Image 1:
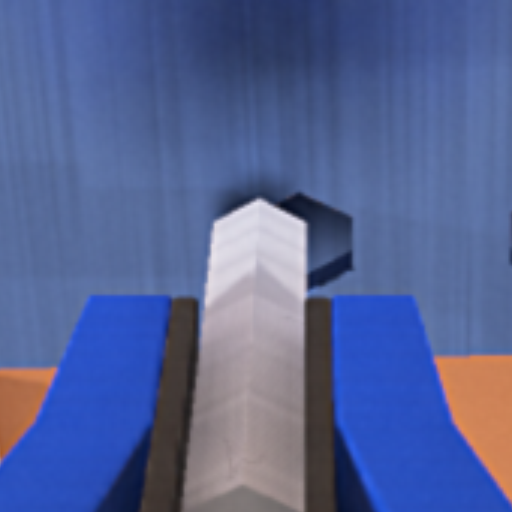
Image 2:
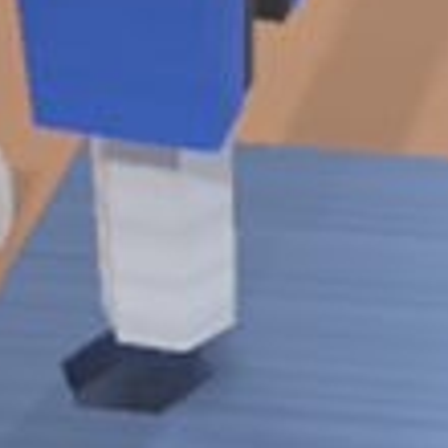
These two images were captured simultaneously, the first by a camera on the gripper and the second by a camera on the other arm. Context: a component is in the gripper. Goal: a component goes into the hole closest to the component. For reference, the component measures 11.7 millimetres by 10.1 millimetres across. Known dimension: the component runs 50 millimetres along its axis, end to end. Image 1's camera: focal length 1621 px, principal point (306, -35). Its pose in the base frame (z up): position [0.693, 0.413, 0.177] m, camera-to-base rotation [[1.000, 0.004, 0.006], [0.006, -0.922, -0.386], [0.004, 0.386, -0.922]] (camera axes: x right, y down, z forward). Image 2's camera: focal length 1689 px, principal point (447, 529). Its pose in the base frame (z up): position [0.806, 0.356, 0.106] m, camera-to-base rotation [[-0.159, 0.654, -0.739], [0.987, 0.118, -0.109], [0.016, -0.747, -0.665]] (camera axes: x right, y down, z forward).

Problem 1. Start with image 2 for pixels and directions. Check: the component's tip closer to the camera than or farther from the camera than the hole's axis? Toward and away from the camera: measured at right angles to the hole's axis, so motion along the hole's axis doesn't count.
farther
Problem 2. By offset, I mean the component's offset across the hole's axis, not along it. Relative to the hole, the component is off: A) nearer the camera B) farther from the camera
B
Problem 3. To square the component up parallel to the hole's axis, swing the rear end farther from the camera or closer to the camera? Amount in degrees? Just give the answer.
farther, 1°
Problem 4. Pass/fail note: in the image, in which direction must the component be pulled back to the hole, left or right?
Left
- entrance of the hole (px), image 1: (300, 245)
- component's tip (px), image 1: (259, 246)
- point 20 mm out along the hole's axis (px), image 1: (301, 351)
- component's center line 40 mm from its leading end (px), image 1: (247, 468)
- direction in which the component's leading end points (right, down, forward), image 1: [0.00, -0.33, 0.94]
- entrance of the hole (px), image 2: (136, 368)
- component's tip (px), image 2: (168, 312)
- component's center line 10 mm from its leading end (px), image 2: (164, 212)
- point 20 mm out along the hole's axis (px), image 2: (109, 161)
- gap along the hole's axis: 2.9 mm
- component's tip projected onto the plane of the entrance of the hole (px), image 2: (171, 340)
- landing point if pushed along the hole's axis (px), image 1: (260, 231)
